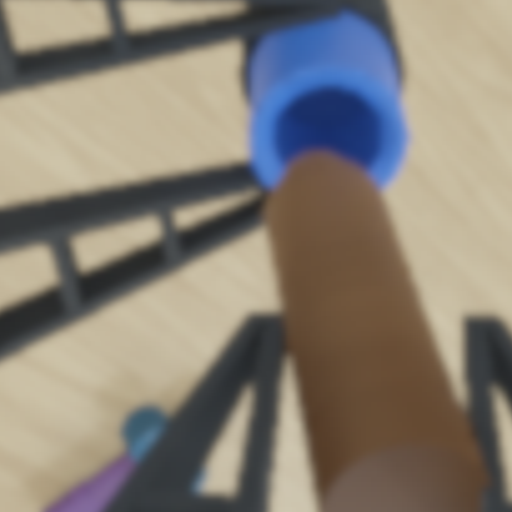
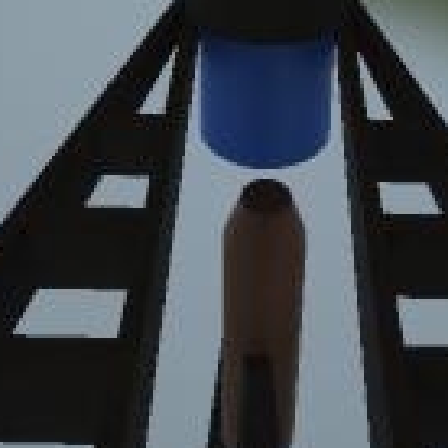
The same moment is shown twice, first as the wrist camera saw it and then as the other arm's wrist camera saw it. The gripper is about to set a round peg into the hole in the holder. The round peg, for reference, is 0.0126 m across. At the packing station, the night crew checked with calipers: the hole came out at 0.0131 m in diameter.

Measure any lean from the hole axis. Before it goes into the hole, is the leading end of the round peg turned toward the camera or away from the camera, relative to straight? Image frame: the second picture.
toward

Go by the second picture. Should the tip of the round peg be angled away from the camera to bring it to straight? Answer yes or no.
yes

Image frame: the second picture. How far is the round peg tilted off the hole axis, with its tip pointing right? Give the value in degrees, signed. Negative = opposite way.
1

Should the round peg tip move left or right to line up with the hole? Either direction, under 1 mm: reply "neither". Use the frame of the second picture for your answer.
neither

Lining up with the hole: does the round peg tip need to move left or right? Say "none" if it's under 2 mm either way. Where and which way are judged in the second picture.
none

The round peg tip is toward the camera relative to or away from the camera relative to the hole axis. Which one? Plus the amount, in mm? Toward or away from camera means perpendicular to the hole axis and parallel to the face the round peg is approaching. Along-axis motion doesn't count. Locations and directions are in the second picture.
2 mm toward

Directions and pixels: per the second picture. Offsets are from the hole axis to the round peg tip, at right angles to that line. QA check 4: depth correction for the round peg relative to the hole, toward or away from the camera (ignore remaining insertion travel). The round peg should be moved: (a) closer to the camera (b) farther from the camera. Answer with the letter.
b

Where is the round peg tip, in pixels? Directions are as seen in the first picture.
[316, 181]

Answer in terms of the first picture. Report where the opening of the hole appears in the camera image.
[328, 142]

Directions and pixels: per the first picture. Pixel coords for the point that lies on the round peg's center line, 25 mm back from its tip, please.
[350, 305]

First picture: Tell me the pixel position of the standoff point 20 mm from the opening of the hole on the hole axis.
[337, 227]

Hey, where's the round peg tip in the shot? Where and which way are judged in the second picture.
[266, 196]

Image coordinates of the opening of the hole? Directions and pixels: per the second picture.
[265, 129]

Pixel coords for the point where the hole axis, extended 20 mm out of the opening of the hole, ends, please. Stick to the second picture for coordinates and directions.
[262, 242]

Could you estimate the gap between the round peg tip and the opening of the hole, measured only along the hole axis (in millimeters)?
10

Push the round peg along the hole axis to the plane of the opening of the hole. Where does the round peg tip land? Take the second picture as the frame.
[267, 137]

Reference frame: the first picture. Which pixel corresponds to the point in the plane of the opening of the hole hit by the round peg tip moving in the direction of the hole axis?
[313, 141]

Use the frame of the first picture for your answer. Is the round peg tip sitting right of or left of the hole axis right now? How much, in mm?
2 mm left

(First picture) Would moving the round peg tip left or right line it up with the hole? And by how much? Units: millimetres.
2 mm right
